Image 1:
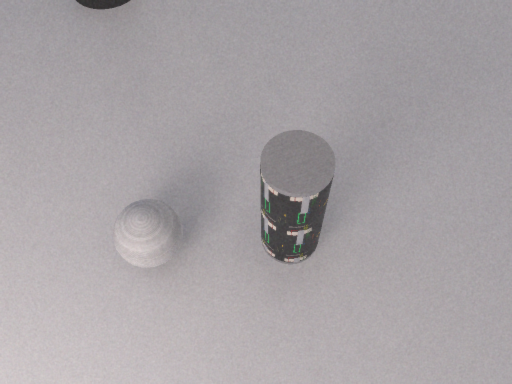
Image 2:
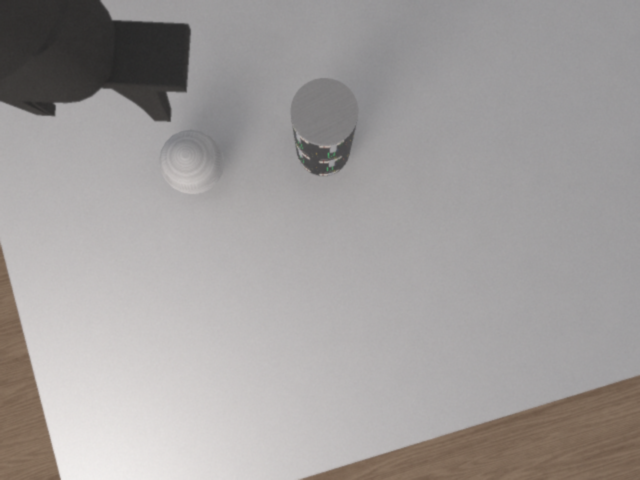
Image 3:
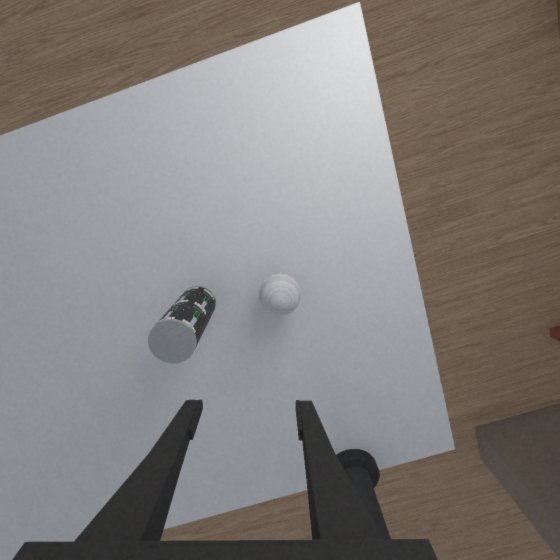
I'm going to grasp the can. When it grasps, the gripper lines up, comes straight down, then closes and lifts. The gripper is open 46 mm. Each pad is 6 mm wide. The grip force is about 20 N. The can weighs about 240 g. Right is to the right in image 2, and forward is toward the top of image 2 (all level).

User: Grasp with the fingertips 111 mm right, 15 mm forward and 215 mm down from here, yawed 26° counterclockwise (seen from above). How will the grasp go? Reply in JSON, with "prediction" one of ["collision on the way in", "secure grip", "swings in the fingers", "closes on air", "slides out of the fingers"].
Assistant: {"prediction": "closes on air"}
